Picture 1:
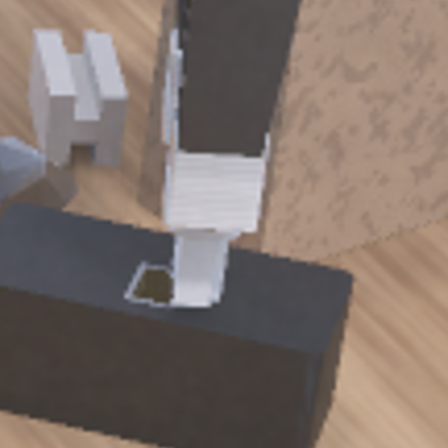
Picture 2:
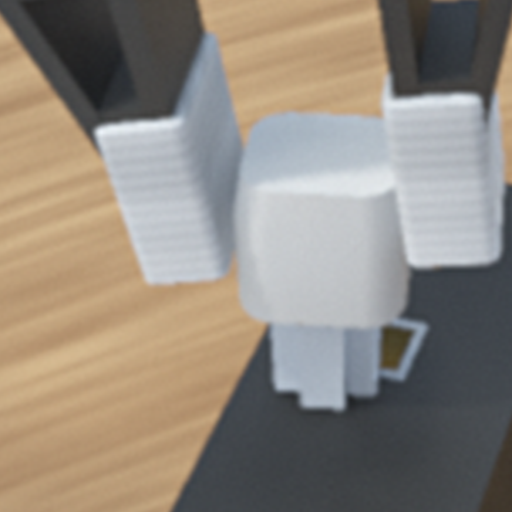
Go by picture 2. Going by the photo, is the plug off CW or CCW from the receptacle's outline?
It's off 14° CCW.
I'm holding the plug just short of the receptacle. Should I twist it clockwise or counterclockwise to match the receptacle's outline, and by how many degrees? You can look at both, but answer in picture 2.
Clockwise, 14 degrees.
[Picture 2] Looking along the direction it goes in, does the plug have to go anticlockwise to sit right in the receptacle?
No
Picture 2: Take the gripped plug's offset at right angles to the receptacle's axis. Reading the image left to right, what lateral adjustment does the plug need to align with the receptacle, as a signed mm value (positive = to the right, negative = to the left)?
+4.2 mm
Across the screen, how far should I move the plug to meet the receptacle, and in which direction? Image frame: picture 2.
4.2 mm to the right
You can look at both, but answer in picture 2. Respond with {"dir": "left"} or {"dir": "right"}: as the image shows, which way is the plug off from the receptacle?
{"dir": "left"}
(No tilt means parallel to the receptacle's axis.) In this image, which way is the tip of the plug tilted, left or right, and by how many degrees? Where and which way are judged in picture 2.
Left, 4 degrees
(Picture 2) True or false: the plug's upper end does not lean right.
false
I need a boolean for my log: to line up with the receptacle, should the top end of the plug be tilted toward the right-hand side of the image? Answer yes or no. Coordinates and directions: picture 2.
no
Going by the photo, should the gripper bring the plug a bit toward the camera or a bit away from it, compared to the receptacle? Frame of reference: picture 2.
A bit away from the camera, 5.0 mm.
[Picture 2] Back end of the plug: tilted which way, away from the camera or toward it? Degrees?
Toward the camera, 2°
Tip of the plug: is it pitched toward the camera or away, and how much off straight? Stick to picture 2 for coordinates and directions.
Away, 2°
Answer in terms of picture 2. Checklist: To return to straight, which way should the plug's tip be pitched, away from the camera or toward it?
The tip should be pitched 2° toward the camera.
